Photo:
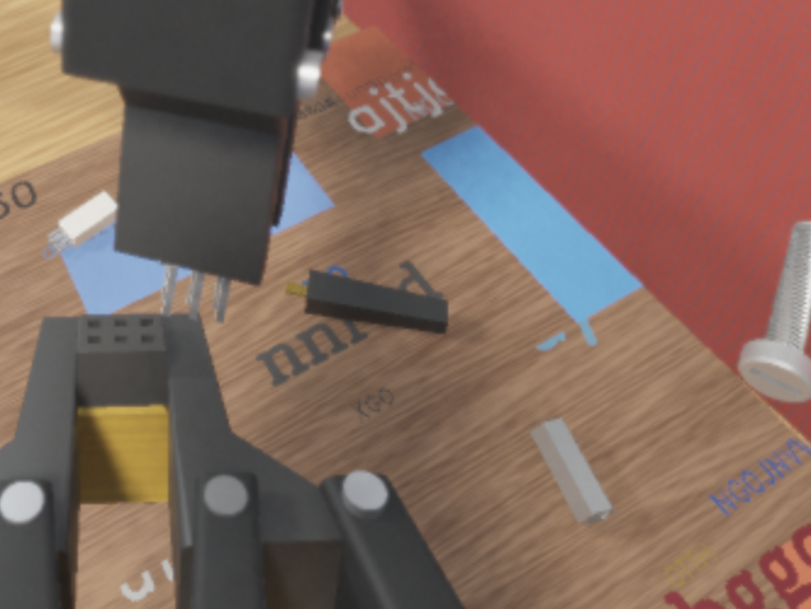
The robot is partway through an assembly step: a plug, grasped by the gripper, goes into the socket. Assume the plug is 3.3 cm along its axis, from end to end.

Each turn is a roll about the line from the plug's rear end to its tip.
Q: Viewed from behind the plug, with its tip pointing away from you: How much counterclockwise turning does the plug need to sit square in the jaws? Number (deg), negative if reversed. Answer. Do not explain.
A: -17
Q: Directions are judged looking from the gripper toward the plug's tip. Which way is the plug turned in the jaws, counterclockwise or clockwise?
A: counterclockwise
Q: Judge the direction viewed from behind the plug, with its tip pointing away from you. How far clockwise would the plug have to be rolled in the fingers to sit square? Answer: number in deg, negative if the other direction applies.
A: 17
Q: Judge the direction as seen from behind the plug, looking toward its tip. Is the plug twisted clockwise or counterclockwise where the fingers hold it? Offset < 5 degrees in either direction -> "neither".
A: counterclockwise
